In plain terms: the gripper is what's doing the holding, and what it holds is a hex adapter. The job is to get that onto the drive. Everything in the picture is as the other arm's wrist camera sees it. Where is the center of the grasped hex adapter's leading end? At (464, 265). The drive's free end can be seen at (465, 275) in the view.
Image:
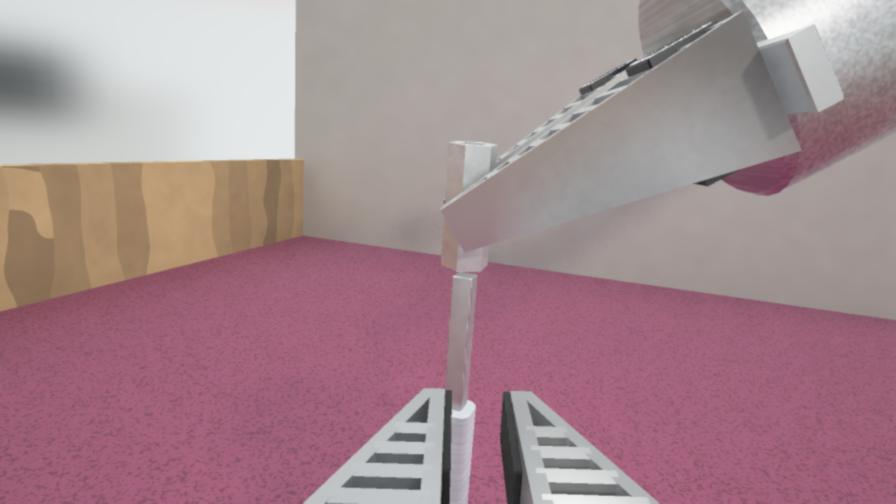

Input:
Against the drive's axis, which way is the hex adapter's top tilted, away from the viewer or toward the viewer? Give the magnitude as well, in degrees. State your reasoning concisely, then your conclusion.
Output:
If it were straight, the hex adapter would be seen about 77° from end-on
It's seen about 72° from end-on
Its top leans 77 - 72 = 5° toward the viewer, so its bottom points away from the viewer
Answer: toward, 5°

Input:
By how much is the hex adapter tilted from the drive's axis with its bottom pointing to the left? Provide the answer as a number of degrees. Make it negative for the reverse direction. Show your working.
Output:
Bottom at (464, 265)
30 mm back along its center line: (471, 170)
If it were straight, that would be at (471, 169)
The difference has a component of 0.1 px to the right
At about 3.32 px/mm, that's 0.1 / 3.32 = 0.0 mm
Its top leans asin(0.0 / 30) = 0° that way
Answer: 0

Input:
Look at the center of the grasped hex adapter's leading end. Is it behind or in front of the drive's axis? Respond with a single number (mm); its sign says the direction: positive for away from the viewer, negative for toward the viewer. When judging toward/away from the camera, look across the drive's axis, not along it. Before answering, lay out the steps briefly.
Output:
Bottom at (464, 265), drive at (465, 275)
Gap along the axis ≈ 2.6 mm
Pushed straight on, it lands at (463, 273)
Its miss has a component of 1.4 px away from the viewer
Scale that way ≈ 0.79 px/mm
Offset = 1.4 / 0.79 = 1.8 mm
Answer: 1.8

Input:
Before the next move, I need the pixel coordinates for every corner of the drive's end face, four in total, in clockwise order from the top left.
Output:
(452, 275), (458, 271), (477, 274), (471, 278)

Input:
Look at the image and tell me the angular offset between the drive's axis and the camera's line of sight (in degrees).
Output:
76°

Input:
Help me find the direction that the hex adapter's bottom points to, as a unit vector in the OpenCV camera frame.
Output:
[-0.06, 0.96, 0.28]

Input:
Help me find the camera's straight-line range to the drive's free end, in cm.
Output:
16.6 cm
